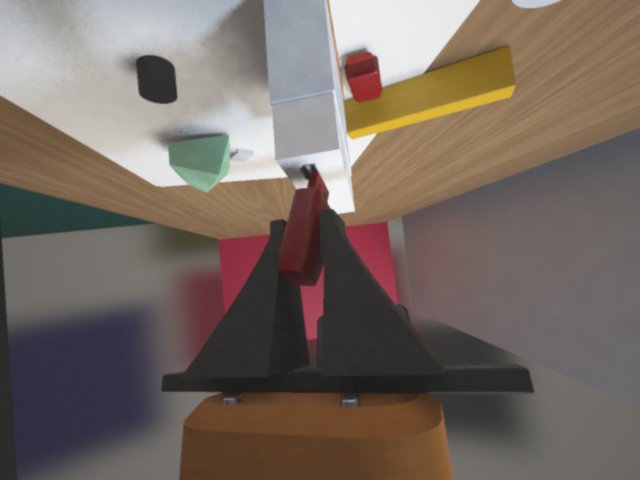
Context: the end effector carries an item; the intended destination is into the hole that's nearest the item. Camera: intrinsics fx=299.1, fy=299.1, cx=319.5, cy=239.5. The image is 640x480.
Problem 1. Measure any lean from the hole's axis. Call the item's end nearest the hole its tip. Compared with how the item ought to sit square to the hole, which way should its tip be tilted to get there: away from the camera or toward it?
Toward it
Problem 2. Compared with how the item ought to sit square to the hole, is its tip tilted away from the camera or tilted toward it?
Away from the camera
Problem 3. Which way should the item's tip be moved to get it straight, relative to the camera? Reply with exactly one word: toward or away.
toward
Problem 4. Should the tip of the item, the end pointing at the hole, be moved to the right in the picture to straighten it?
No
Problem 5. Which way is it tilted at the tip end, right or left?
right
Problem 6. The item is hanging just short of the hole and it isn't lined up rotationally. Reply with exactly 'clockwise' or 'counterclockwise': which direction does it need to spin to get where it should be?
clockwise
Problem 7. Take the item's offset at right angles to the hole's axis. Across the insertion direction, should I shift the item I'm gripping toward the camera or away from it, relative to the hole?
I should shift it toward the camera.
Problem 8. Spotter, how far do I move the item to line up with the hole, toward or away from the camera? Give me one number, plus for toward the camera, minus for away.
+4 mm
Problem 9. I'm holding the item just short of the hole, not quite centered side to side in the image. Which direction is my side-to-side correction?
Leftward.
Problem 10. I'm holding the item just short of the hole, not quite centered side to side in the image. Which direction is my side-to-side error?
Rightward.
